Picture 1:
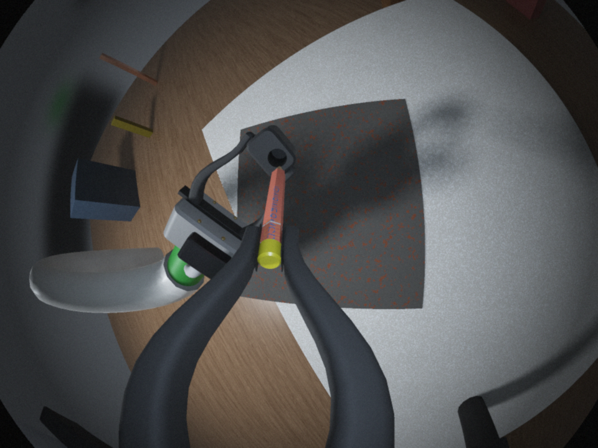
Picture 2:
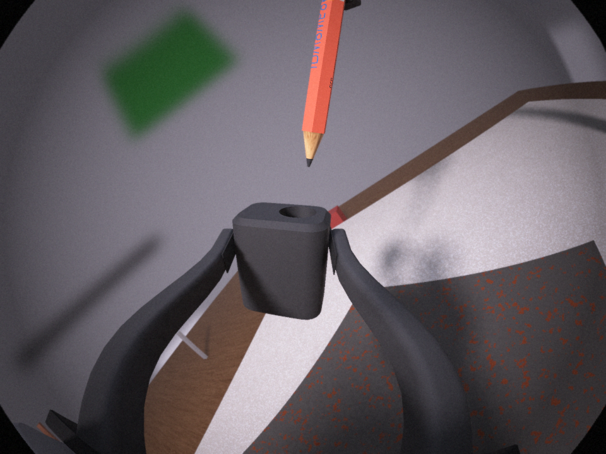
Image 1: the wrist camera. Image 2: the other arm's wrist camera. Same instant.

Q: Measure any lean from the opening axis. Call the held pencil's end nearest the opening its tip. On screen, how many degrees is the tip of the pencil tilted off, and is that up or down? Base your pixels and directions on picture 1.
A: 9°, up

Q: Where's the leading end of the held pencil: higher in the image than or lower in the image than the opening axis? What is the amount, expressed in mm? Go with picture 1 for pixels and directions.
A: 3 mm lower

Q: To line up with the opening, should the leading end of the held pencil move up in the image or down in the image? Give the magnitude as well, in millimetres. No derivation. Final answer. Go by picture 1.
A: 3 mm up

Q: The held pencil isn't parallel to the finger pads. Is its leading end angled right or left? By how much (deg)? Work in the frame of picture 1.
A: 0 deg

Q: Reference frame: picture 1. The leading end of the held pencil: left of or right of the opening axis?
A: Right

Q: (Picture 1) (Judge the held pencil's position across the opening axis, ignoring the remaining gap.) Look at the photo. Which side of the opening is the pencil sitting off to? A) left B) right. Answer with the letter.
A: B

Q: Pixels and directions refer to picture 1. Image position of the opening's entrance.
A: [277, 158]

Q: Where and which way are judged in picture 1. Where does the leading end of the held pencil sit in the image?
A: [279, 166]

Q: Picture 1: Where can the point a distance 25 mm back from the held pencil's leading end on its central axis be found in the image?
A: [278, 180]

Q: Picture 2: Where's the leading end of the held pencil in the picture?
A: [308, 166]

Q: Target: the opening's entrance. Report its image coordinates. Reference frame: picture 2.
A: [297, 211]

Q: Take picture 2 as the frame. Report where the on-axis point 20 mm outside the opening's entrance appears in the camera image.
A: [298, 168]

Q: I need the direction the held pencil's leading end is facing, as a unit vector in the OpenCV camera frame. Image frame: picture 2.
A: [-0.13, 0.87, 0.47]

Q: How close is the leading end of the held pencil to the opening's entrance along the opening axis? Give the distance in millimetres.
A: 21 mm

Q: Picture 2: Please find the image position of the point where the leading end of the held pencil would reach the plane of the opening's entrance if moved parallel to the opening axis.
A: [307, 211]

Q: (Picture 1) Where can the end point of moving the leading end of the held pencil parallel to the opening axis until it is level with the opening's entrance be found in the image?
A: [281, 160]
